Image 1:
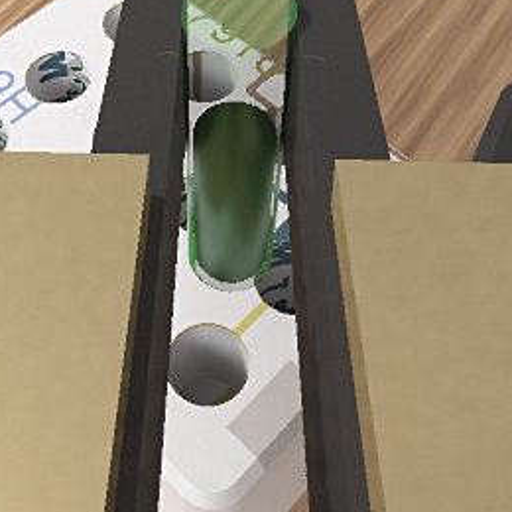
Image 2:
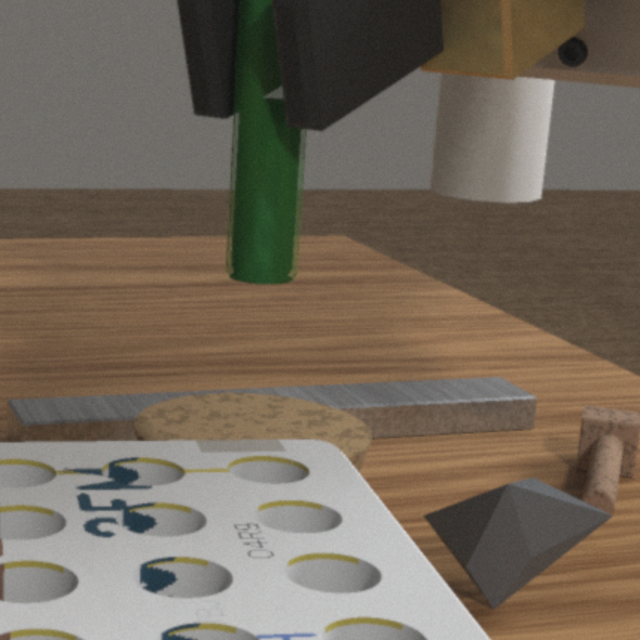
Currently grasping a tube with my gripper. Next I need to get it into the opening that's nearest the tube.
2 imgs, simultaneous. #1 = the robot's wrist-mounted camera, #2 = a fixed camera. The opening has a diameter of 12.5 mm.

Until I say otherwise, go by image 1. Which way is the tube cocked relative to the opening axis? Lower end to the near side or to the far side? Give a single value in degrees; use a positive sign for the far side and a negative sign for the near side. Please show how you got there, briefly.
If it were straight, the tube would be seen about 29° from end-on
It's seen about 29° from end-on
Its top leans 29 - 29 = 0°
Answer: 0

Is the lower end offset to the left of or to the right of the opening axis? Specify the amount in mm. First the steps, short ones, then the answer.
Lower end at (230, 256), opening at (207, 363)
Gap along the axis ≈ 29.5 mm
Pushed straight in, it lands at (226, 356)
Its miss has a component of 18.6 px right
Scale that way ≈ 6.81 px/mm
Offset = 18.6 / 6.81 = 2.7 mm
Answer: Right, 2.7 mm

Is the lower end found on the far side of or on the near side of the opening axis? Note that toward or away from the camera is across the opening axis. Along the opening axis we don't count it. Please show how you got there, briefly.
Image 1: lower end at (230, 256), opening at (207, 363)
Image 2: lower end at (261, 277), opening at (268, 469)
Let g be the gap along the axis, d the offset away from image 1's camera, and s the offset to the right in image 1
s ≈ 2.7 mm
In image 1 it looks 12.6 mm out along the axis: 0.39 g + 0.92 d - 0.02 s = 12.6
In image 2 it looks 28.0 mm out along the axis: 0.94 g - 0.28 d + 0.19 s = 28.0
Solving: g = 29.6 mm, d = 1.2 mm
Answer: Far side
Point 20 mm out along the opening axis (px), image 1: (208, 299)
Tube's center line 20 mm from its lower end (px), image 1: (233, 165)
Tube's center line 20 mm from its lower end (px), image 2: (269, 141)
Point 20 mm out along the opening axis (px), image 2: (276, 342)
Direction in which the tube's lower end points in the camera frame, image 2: [-0.05, 0.97, 0.25]
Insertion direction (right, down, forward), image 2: [-0.05, 0.97, 0.25]
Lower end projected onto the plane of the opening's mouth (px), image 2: (249, 466)
